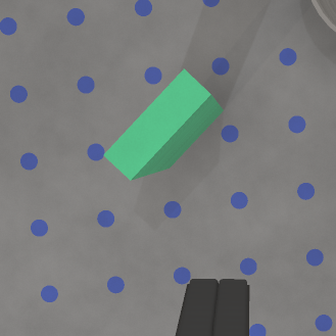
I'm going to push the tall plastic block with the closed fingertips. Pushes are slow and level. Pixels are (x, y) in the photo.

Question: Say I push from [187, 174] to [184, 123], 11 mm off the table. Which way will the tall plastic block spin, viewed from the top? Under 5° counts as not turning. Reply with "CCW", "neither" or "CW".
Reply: CW
